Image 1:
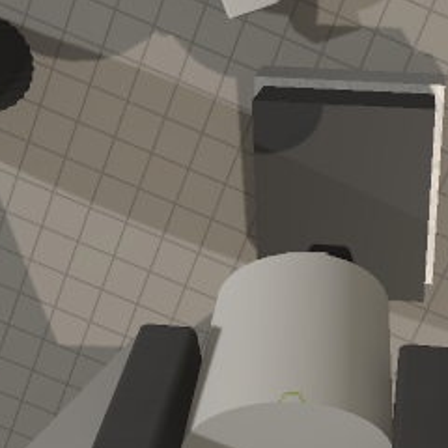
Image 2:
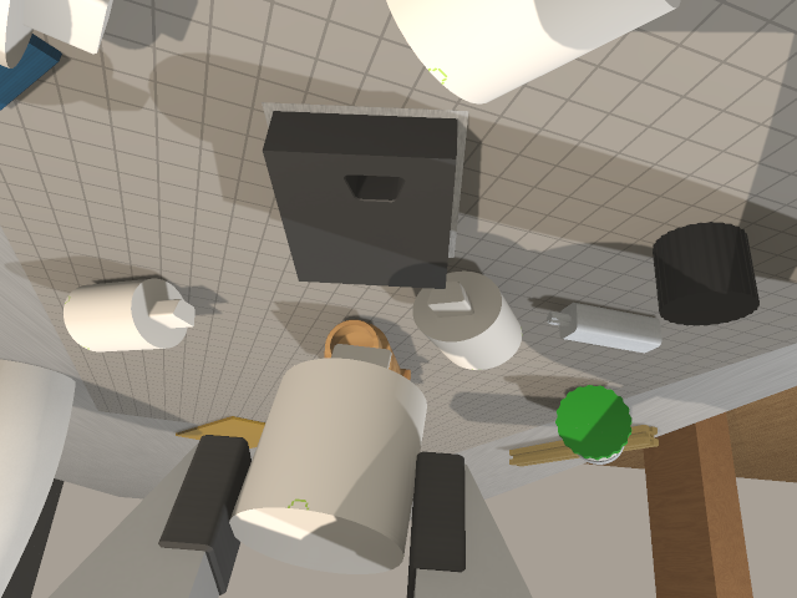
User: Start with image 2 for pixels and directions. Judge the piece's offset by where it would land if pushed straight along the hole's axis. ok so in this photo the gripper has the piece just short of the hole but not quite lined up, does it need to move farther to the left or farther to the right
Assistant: farther to the left
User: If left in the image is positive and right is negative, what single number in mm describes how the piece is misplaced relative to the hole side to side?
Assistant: -1.9 mm
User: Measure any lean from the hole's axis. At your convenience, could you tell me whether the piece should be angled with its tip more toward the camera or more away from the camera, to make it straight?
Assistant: Toward
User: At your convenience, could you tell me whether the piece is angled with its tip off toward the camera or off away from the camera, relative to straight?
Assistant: Away
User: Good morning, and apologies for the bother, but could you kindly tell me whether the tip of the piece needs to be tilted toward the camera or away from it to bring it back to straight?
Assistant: Toward
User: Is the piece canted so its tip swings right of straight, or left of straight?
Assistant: Right
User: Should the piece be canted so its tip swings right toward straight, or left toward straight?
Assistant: Left
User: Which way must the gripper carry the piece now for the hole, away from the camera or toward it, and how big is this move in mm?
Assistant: Toward the camera, 14.4 mm.
